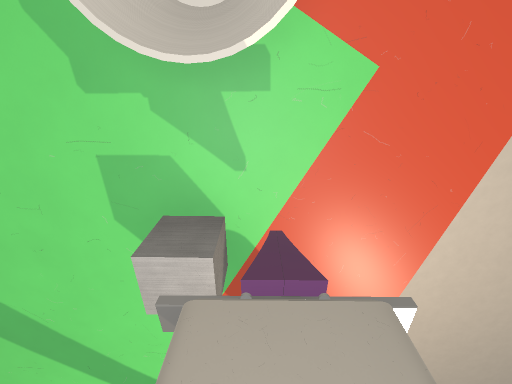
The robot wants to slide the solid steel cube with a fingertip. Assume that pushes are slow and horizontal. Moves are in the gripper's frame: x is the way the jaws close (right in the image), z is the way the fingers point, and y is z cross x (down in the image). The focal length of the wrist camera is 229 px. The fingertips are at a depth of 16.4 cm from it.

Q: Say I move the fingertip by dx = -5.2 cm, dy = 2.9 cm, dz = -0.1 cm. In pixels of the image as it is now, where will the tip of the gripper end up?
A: [208, 267]

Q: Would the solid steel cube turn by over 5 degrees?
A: No.
